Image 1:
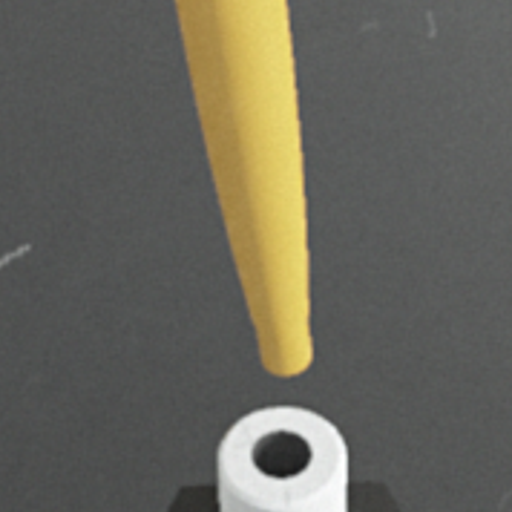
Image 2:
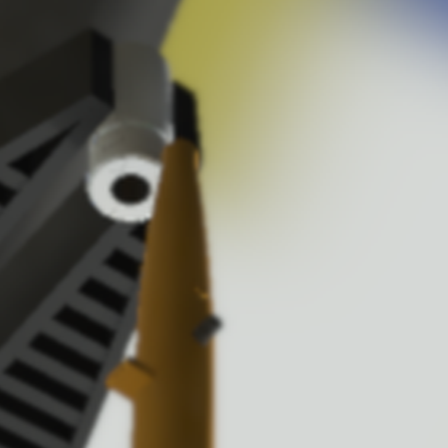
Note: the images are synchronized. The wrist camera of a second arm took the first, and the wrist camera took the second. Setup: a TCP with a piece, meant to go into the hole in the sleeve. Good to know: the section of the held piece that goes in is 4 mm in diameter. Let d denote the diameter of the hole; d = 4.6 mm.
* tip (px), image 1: [286, 358]
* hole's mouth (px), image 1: [281, 454]
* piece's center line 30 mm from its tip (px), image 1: [237, 41]
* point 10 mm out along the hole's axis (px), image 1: [279, 365]
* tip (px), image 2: [179, 154]
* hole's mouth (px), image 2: [130, 189]
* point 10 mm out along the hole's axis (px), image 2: [130, 247]
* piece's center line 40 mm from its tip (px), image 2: [174, 383]
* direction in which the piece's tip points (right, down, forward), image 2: [0.02, -0.44, 0.90]
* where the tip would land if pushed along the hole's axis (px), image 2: [179, 145]
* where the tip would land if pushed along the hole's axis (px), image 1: [286, 371]
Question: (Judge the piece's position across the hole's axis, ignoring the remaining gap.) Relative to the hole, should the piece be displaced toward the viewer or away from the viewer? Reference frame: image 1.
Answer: Toward the viewer
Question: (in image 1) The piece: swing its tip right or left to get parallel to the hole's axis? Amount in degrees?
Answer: left, 6°
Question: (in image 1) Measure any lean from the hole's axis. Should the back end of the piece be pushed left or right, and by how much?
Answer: Right, 6°
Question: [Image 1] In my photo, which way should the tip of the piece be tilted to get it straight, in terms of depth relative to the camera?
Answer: Away from the camera
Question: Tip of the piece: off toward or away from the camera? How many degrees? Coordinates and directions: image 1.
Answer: Toward, 5°
